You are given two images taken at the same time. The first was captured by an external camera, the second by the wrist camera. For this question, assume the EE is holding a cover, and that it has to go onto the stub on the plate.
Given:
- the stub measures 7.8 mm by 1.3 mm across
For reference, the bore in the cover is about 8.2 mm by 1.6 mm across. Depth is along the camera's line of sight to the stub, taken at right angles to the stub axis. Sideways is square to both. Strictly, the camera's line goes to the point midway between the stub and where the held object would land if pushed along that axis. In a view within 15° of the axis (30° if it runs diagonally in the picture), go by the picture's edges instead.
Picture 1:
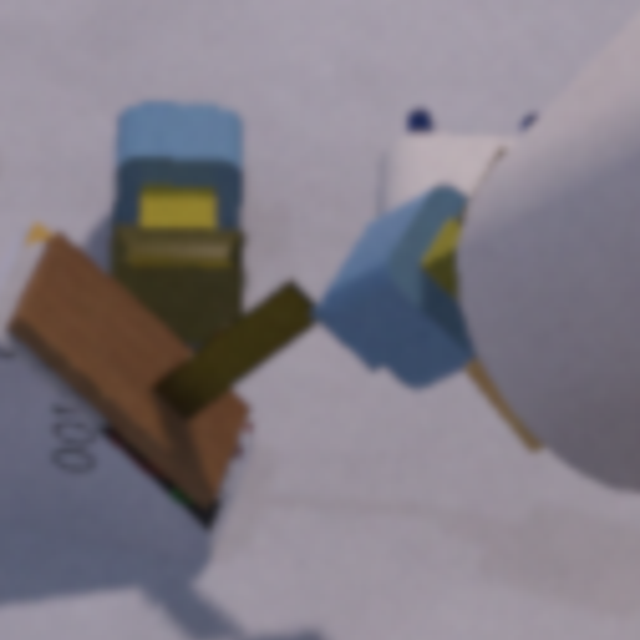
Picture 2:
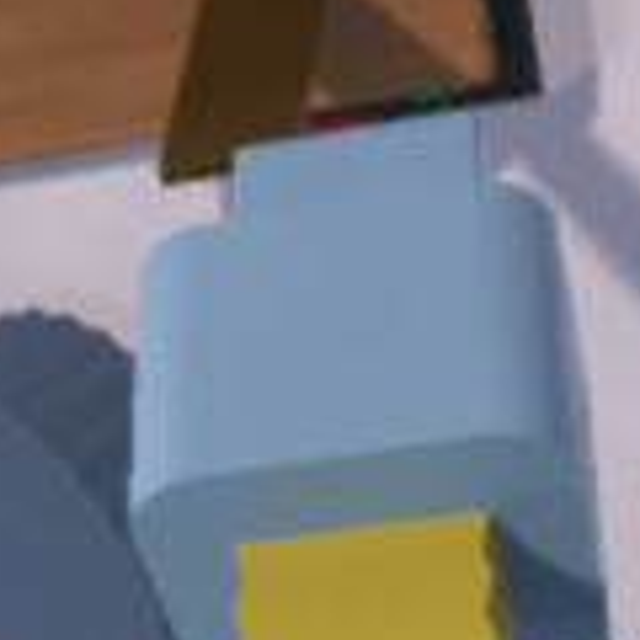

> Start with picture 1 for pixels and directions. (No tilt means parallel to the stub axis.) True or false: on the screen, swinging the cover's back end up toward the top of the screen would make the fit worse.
False
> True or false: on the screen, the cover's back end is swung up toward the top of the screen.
False
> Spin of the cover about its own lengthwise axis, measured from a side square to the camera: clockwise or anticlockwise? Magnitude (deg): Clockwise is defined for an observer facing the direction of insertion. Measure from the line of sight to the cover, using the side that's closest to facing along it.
anticlockwise, 25°
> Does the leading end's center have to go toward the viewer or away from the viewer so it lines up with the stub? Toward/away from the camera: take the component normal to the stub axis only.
toward
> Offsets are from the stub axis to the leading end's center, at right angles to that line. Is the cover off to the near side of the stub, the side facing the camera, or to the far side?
far
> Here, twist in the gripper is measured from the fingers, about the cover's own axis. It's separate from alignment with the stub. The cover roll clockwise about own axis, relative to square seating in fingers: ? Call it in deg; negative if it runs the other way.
-10
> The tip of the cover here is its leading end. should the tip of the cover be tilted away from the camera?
no
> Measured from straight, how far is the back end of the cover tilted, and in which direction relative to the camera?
21°, toward the camera
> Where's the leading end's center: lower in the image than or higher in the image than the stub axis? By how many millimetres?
lower, 7 mm
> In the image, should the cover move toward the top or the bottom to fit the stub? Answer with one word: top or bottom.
top
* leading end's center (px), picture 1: [350, 329]
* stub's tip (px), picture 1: [309, 296]
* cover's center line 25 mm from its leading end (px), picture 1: [451, 277]
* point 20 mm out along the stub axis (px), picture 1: [406, 223]
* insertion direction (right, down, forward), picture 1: [-0.65, 0.46, 0.60]
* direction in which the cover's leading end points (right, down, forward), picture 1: [-0.50, 0.22, 0.84]
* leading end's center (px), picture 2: [365, 170]
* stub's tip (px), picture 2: [228, 167]
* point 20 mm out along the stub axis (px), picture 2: [196, 331]
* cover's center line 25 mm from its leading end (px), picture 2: [377, 538]
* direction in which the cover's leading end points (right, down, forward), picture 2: [-0.02, -0.84, 0.54]
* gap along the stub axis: 1 mm
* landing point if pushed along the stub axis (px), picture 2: [366, 160]
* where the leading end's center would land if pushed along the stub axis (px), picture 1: [344, 334]
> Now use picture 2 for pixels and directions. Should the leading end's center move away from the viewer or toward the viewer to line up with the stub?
away
